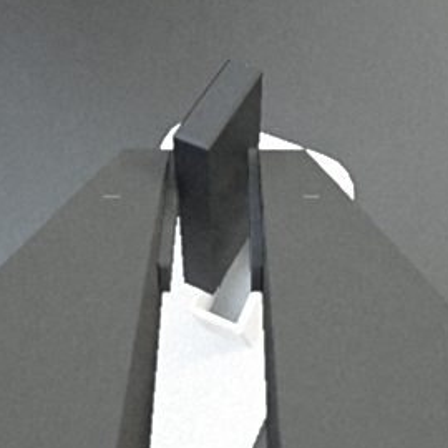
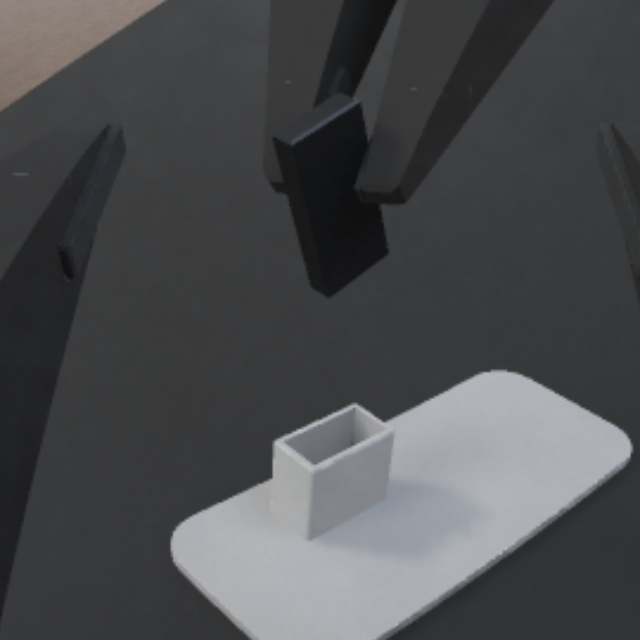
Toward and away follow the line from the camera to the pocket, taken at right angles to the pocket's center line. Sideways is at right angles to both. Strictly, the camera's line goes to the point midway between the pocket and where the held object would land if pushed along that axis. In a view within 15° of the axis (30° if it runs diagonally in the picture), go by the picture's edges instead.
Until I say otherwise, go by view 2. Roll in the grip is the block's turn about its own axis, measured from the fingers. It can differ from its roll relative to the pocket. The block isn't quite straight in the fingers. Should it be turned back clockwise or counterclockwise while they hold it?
It should be turned back counterclockwise, 27.0 degrees.
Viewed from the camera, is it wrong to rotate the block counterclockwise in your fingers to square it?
No
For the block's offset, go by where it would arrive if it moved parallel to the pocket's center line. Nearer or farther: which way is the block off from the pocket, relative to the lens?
Farther
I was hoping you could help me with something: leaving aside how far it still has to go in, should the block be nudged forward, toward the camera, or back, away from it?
forward
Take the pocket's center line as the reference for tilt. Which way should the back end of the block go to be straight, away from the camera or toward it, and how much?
Away from the camera, 15.3 degrees.
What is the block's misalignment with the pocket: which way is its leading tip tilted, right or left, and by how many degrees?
Right, 13.6 degrees
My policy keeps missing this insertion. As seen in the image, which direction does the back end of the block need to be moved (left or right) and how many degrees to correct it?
Right, 13.6 degrees
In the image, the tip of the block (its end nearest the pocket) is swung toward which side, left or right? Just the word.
right
